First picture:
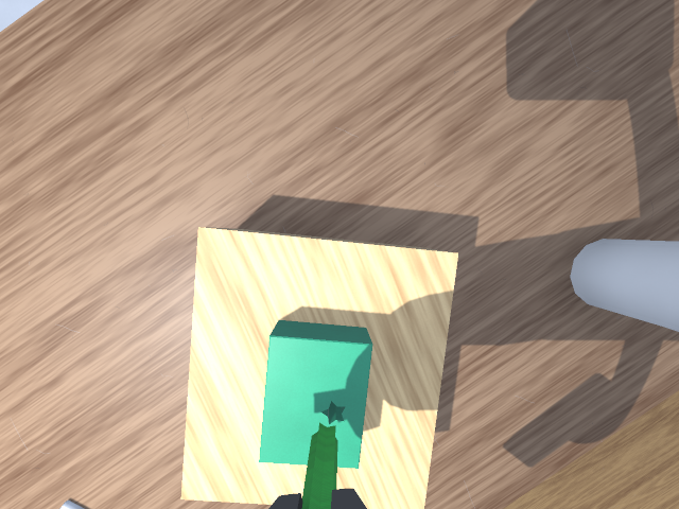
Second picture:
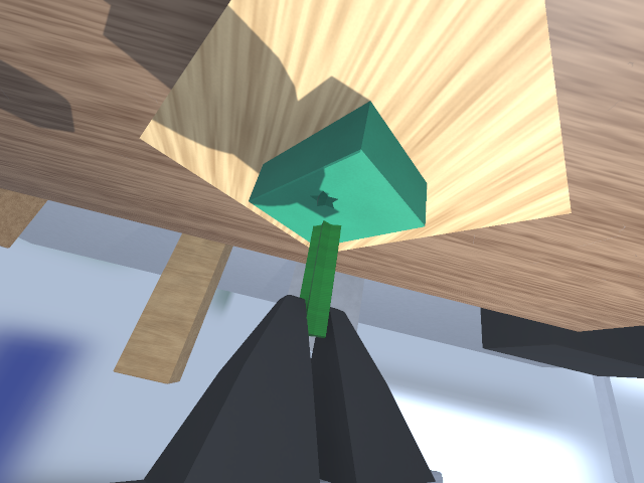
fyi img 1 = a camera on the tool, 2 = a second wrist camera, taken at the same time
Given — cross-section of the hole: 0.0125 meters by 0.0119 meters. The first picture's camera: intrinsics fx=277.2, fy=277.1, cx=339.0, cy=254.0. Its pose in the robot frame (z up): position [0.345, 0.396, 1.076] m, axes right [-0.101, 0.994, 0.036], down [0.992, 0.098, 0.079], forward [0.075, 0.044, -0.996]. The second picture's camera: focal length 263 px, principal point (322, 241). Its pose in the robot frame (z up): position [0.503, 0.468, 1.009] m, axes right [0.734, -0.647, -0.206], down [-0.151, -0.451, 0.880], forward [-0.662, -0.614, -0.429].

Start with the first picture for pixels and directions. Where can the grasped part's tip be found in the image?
(325, 434)

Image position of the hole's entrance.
(334, 413)

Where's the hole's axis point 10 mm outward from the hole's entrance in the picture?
(334, 427)

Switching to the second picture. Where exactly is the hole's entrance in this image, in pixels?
(324, 200)

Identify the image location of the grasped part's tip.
(328, 228)

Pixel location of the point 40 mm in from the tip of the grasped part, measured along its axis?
(311, 330)

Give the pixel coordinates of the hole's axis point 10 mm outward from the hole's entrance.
(319, 220)

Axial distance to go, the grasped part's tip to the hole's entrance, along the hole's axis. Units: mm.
11.9 mm

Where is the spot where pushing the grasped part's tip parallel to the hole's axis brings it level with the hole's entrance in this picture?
(333, 204)

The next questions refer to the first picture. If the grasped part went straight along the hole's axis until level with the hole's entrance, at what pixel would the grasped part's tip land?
(325, 416)

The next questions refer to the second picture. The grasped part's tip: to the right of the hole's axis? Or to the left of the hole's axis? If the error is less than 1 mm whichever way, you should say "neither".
right

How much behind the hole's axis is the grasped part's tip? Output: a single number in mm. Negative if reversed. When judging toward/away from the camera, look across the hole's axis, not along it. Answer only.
1.1

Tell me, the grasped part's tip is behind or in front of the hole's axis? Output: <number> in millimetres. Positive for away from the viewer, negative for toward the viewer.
1.1

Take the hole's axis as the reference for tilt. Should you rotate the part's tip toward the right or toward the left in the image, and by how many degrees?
Toward the right, 3°

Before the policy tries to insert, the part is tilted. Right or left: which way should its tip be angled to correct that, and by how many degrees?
Right, 3 degrees

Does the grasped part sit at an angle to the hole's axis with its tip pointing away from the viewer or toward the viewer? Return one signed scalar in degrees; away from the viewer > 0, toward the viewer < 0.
-1

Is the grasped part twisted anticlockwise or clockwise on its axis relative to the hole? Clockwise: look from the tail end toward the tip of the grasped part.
anticlockwise

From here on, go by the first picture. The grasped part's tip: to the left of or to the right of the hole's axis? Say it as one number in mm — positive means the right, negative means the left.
-4.1

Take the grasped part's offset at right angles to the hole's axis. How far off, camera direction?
1.7 mm too far from the camera.
